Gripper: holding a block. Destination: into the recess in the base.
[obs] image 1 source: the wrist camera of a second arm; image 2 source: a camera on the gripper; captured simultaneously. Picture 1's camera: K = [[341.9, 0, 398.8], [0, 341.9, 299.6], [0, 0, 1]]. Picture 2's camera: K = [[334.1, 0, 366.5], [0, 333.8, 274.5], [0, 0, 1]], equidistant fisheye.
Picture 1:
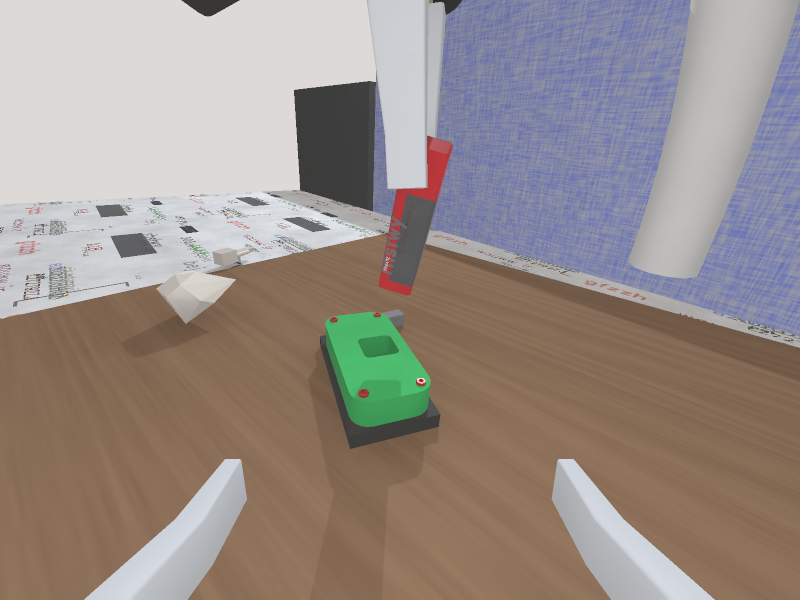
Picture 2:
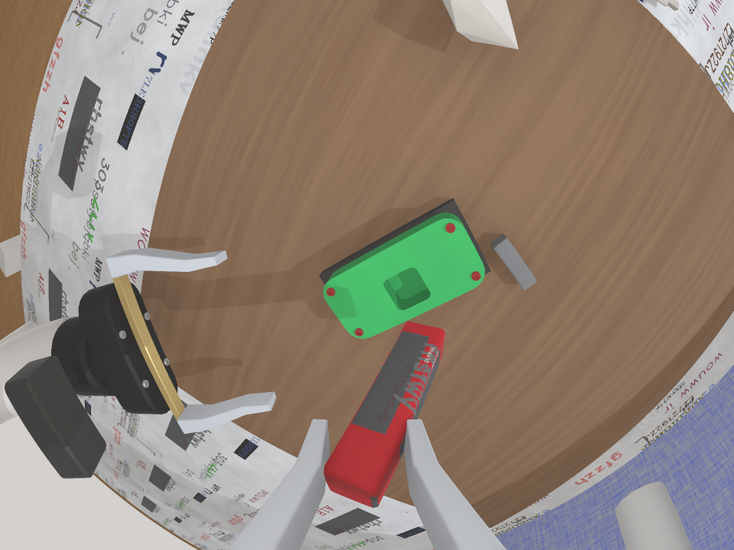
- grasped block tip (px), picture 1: (397, 282)
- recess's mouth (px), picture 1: (378, 345)
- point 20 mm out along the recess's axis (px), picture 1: (379, 311)
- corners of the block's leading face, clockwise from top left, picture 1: (387, 270), (414, 278), (408, 296), (379, 287)
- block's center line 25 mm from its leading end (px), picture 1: (407, 240)
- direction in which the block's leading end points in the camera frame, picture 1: [-0.18, 0.72, 0.67]
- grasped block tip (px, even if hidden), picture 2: (424, 339)
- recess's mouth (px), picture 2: (407, 289)
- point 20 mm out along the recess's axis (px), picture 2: (404, 309)
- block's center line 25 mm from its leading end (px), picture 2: (403, 385)
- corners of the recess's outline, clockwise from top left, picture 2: (381, 282), (414, 265), (432, 296), (400, 312)
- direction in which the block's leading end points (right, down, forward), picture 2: [0.41, -0.51, 0.75]
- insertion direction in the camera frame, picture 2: [0.16, -0.37, 0.91]
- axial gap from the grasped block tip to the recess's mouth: 32.2 mm
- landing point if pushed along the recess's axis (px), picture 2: (425, 302)
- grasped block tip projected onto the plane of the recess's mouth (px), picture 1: (394, 338)

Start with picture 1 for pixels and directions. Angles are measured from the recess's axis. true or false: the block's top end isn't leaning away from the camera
true

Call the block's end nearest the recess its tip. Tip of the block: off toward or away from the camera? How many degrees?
Away, 17°

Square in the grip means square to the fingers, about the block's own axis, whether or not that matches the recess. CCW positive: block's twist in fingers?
+4°

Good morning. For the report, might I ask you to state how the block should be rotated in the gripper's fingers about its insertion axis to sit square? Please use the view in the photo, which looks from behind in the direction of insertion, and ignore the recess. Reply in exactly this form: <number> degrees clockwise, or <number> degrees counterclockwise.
4 degrees clockwise

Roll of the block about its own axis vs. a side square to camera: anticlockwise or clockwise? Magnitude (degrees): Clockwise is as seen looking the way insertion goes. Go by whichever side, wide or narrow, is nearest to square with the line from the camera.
5 deg clockwise

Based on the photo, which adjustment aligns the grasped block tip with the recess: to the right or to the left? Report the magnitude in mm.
8.1 mm left

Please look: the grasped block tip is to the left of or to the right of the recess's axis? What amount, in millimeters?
8.1 mm right

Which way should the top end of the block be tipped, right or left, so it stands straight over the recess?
It should be tipped left.

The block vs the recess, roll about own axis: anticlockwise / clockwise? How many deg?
32 deg clockwise

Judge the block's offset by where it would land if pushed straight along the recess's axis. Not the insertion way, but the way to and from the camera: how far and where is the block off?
7.6 mm too far from the camera

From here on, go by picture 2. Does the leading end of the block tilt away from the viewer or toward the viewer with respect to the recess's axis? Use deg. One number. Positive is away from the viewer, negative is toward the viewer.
-11

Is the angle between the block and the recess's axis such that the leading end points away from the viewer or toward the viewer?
toward
